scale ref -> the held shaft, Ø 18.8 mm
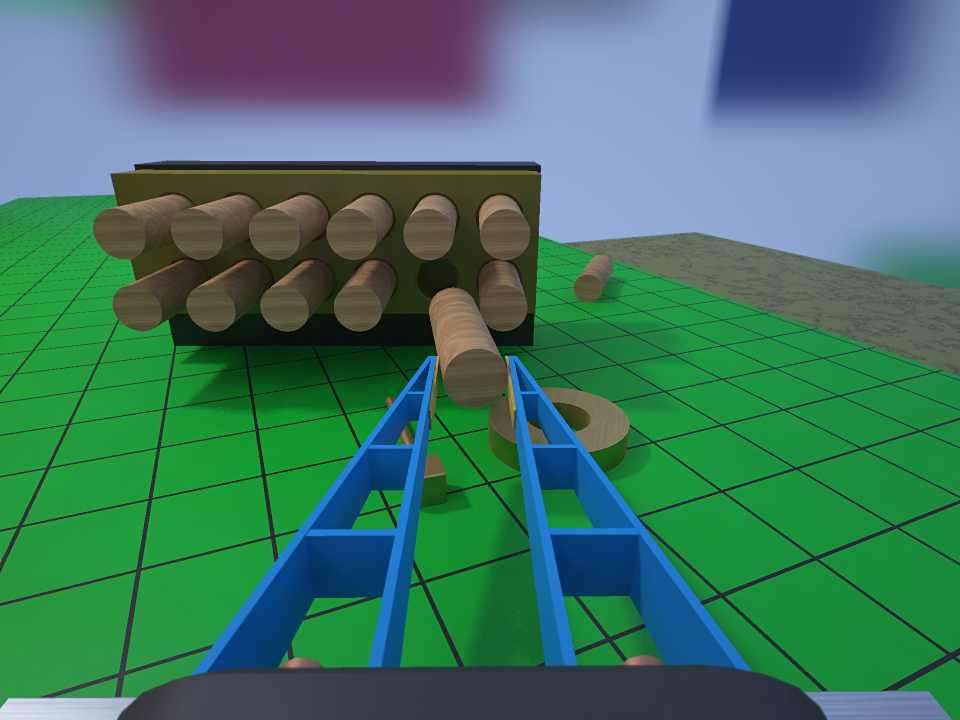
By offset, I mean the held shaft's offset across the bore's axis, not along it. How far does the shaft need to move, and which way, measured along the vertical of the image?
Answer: 1.0 mm toward the top

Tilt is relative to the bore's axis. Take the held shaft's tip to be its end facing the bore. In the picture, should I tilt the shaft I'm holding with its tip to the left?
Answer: No

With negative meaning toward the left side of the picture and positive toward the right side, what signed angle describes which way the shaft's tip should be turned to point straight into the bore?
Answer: +8°

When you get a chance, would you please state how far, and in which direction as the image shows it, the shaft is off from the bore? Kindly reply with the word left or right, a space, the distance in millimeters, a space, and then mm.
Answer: right 8.6 mm
